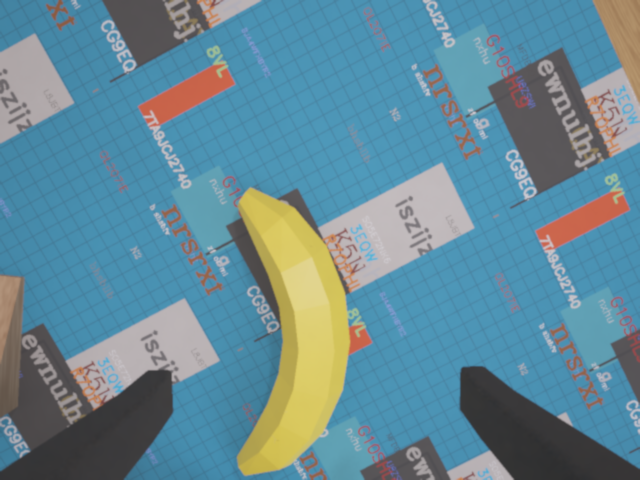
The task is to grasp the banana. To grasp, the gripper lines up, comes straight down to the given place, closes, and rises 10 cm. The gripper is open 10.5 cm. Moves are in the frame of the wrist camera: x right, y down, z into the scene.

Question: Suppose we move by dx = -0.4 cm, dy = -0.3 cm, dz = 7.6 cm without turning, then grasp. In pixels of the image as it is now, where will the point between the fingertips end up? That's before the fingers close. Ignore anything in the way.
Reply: (310, 337)

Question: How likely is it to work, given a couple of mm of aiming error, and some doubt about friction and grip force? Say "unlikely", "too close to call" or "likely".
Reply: likely

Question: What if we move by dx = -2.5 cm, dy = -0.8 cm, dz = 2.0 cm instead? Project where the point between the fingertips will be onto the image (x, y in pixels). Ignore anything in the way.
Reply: (255, 355)

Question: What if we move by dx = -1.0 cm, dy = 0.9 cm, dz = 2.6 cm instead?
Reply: (292, 390)
